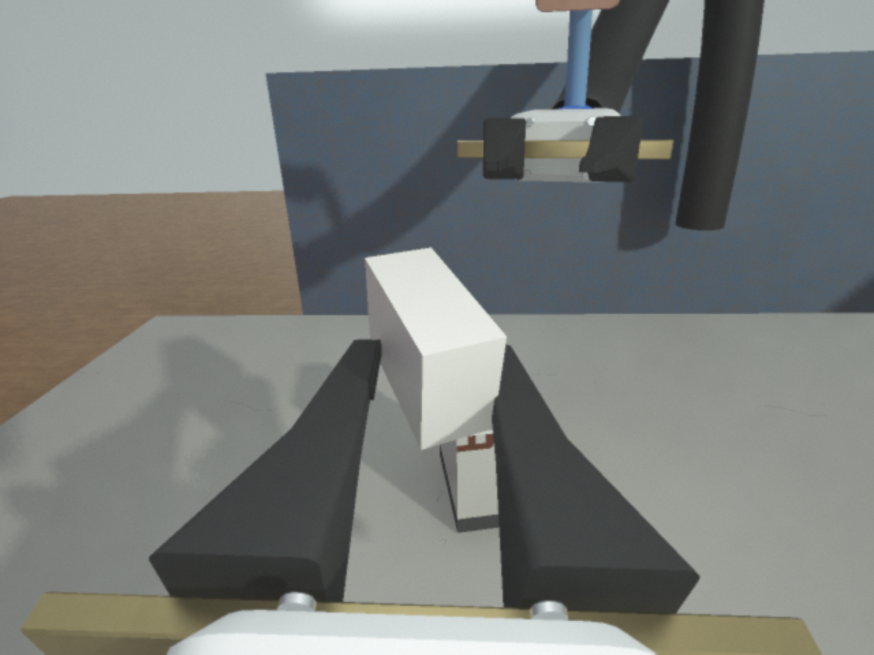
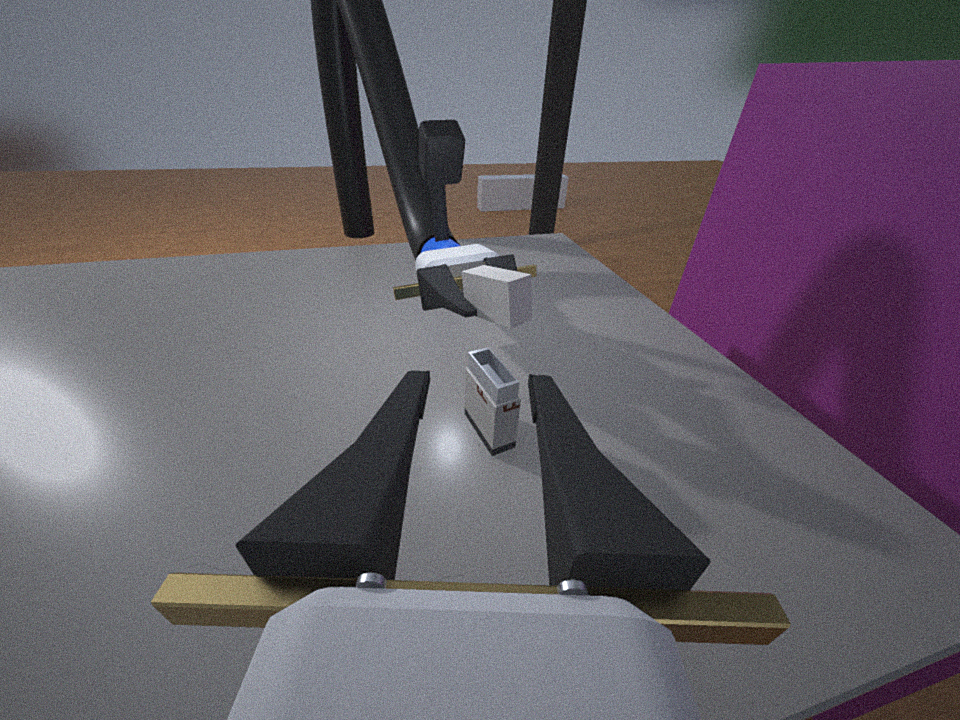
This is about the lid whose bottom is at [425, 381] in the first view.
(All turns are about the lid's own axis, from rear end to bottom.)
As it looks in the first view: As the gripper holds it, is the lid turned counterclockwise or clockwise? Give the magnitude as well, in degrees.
counterclockwise, 23°
